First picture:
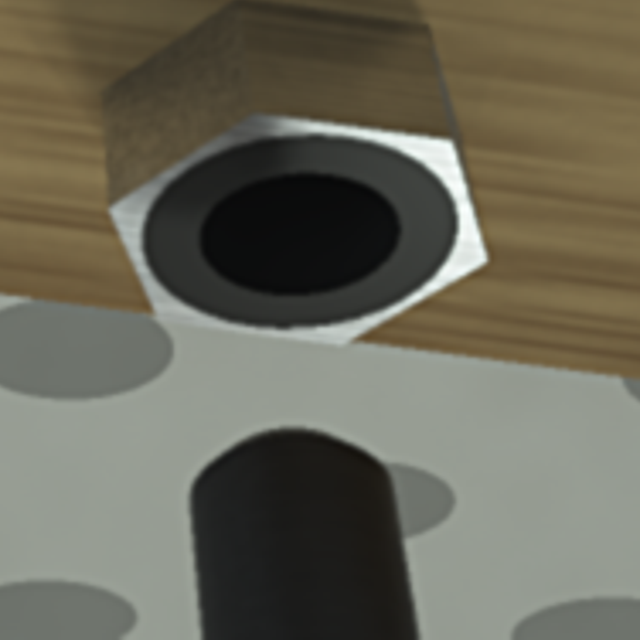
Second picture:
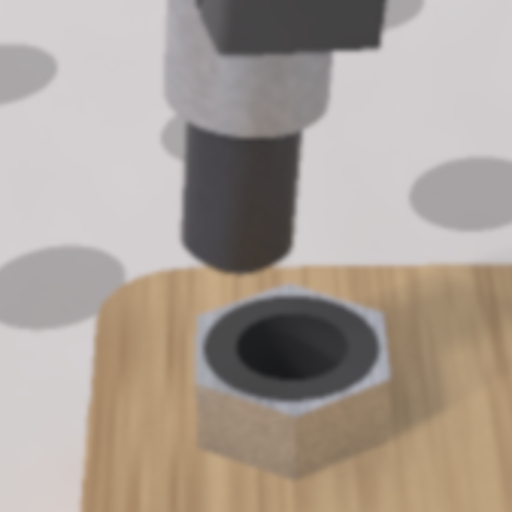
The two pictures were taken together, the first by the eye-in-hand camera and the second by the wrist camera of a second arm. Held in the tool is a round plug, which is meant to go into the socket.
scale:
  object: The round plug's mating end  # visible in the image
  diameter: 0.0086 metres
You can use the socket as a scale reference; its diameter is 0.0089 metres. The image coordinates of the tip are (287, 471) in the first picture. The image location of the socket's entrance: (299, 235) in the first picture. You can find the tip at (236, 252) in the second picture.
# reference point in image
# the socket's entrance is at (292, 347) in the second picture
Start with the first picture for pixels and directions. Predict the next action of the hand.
Tilt the round plug's back end 3.8° away from the camera, pivoting on its tip. Move the round plug 1.8 mm right and 3.9 mm toward the camera. Then guide it straight in.
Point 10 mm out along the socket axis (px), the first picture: (327, 437)
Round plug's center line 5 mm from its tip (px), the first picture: (301, 577)
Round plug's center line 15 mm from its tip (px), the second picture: (247, 82)
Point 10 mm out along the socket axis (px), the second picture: (292, 244)
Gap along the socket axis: 9.0 mm
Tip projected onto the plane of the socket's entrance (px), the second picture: (237, 346)
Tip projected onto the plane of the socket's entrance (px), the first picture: (266, 291)
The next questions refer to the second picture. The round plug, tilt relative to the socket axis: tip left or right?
Left
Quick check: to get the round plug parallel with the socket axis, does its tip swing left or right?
Right
